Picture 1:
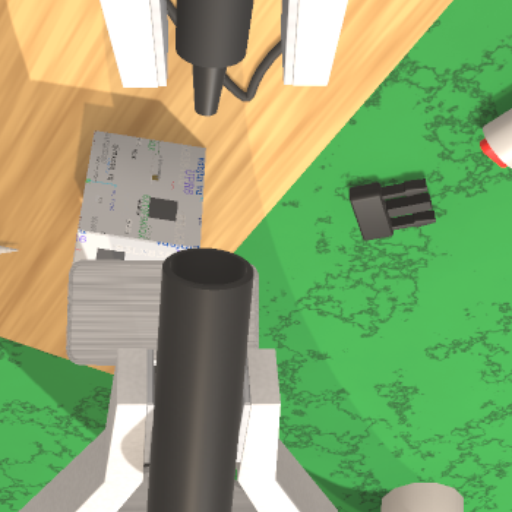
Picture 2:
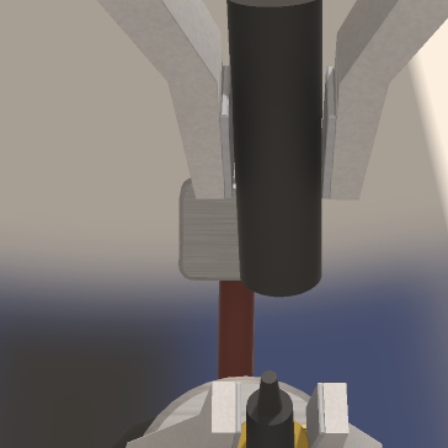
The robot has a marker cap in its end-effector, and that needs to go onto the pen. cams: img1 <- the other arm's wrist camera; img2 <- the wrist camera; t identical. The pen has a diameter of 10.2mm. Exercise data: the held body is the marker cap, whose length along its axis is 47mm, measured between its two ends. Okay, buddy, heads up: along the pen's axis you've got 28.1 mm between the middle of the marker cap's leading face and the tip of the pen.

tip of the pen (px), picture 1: (205, 109)
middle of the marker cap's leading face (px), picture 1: (208, 266)
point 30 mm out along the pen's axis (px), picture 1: (192, 277)
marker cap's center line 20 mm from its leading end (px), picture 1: (199, 383)
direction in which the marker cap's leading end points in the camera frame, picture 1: [0.07, -0.95, -0.32]
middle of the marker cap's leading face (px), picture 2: (280, 275)
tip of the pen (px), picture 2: (269, 376)
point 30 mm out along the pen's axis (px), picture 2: (266, 266)
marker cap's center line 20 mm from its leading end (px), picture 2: (278, 167)
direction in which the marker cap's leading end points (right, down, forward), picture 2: [0.03, 0.88, 0.47]
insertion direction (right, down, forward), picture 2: [0.02, 0.73, 0.69]
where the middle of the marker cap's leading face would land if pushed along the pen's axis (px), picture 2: (281, 378)
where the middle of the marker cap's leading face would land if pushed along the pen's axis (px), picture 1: (223, 109)
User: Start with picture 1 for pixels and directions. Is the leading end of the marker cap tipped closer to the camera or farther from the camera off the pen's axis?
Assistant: farther
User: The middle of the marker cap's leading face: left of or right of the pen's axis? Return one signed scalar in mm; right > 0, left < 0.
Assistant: 2.3
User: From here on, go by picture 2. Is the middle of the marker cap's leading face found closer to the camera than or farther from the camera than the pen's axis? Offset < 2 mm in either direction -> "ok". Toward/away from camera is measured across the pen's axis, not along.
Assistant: ok
